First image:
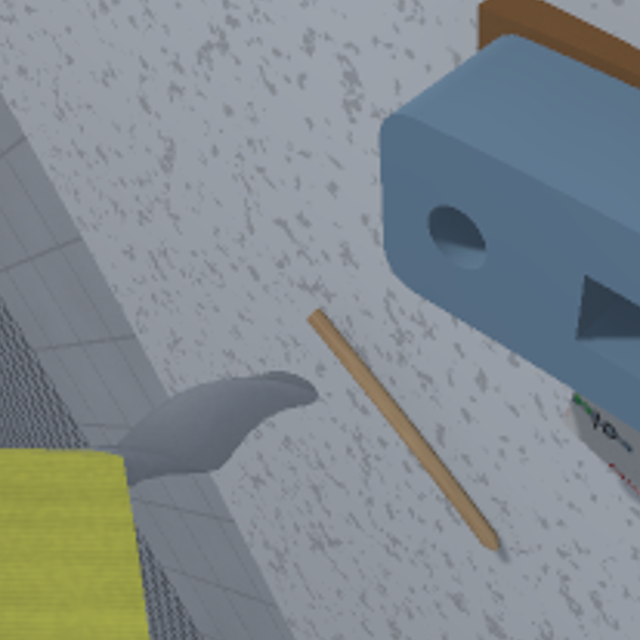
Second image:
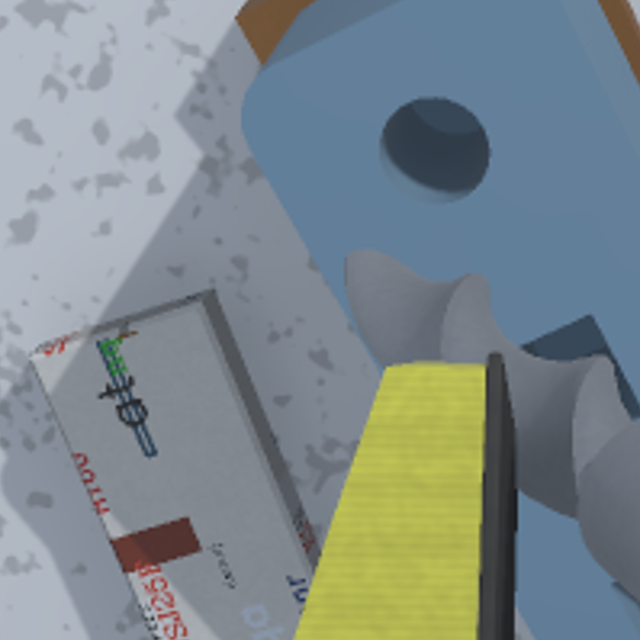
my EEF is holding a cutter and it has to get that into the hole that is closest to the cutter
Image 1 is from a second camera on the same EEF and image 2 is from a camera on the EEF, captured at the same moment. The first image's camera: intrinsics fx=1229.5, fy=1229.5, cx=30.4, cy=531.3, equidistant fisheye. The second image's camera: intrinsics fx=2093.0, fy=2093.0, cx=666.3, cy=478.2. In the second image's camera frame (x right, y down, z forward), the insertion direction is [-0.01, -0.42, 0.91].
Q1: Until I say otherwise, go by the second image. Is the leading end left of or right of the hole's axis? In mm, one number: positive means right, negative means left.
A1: +0.4
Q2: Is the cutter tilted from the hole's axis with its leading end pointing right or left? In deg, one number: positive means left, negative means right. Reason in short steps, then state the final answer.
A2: Leading end at (395, 293)
30 mm back along its center line: (531, 399)
If it were straight, that would be at (340, 467)
The difference has a component of 161.4 px right
At about 16.89 px/mm, that's 161.4 / 16.89 = 9.6 mm
Its tail end leans asin(9.6 / 30) = 19° that way, so its leading end points left
Answer: +19
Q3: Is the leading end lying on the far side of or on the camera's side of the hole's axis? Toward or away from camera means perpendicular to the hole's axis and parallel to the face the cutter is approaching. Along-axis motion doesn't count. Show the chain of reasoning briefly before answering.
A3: The second image: leading end at (395, 293), hole at (434, 151)
The first image: leading end at (286, 388), hole at (456, 237)
Let g be the gap along the axis, d the offset away from the second image's camera, and s the offset to the right in the second image
s ≈ 0.4 mm
In the second image it looks 10.6 mm out along the axis: 0.29 g + 0.96 d = 10.6
In the first image it looks 26.3 mm out along the axis: 0.8 g + 0.12 d - 0.59 s = 26.3
Solving: g = 33.0 mm, d = 1.1 mm
Answer: far side
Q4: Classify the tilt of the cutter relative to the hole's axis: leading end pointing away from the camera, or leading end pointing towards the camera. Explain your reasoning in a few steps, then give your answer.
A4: Leading end at (395, 293)
30 mm back along its center line: (531, 399)
If it were straight, that would be at (340, 467)
The difference has a component of 105.4 px towards the camera
At about 15.31 px/mm, that's 105.4 / 15.31 = 6.9 mm
Its tail end leans asin(6.9 / 30) = 13° that way, so its leading end points away from the camera
Answer: away
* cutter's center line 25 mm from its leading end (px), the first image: (136, 461)
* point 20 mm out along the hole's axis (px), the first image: (355, 321)
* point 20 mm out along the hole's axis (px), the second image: (411, 224)
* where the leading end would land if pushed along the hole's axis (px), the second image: (436, 161)
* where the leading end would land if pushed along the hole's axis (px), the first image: (462, 242)
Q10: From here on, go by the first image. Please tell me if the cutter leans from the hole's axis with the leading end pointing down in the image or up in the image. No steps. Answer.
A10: down
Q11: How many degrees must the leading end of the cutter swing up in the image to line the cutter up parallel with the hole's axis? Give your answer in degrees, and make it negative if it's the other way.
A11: +9
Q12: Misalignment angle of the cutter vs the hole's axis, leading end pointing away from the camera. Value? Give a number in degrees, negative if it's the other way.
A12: +21
